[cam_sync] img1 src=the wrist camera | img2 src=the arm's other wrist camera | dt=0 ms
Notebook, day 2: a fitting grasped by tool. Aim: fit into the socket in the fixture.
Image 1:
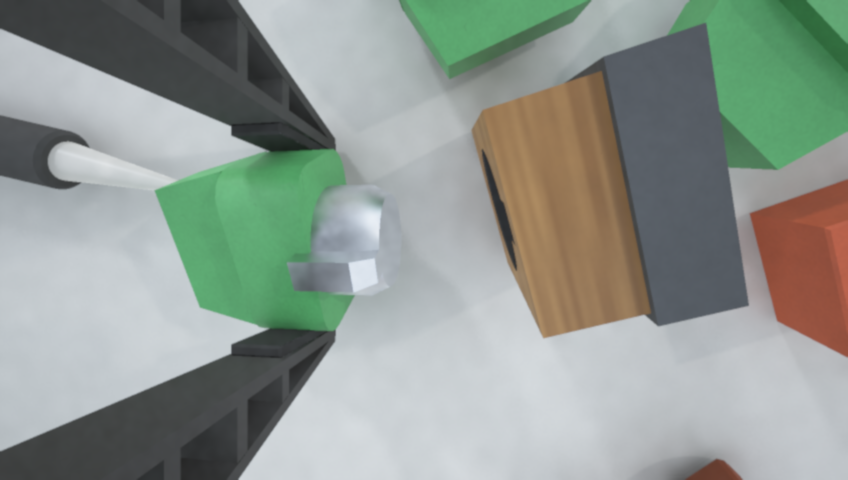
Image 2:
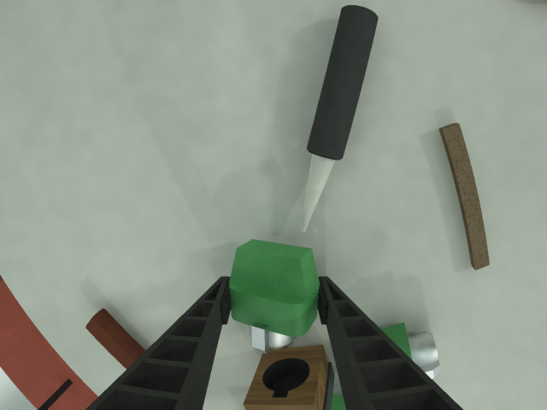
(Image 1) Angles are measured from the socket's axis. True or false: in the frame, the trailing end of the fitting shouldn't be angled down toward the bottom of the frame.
False
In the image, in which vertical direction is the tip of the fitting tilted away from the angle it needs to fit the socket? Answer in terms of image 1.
Down
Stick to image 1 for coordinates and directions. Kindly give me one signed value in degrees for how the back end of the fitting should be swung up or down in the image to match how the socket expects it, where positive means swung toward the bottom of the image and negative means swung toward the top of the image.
+16°
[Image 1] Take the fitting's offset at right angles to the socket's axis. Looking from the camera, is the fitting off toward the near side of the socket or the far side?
Far side
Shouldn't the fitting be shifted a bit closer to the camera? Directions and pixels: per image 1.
Yes
